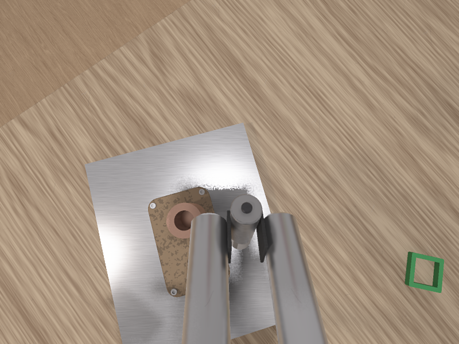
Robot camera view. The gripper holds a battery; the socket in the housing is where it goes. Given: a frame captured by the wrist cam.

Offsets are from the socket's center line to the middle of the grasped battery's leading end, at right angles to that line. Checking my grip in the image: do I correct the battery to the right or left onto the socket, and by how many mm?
Left, 32 mm
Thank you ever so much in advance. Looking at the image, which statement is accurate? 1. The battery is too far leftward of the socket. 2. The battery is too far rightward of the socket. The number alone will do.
2
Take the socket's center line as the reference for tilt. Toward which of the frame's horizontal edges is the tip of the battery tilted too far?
Toward the bottom edge
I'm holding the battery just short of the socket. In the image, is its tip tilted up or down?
Down
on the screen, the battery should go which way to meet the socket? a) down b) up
b
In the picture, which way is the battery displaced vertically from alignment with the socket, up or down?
Down
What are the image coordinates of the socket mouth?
x=184, y=220
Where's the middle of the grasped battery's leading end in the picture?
x=239, y=238
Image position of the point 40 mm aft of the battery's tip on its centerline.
x=245, y=212
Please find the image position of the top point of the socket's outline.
x=184, y=210
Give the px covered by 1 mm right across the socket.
1.6
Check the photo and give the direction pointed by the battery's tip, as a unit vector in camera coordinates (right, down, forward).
[-0.01, 0.47, 0.88]
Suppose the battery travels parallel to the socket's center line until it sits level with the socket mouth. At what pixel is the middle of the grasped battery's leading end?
x=235, y=230
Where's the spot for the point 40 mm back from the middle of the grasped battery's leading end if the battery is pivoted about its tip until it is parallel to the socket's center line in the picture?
x=249, y=254
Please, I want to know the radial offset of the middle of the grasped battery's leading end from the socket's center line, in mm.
33 mm
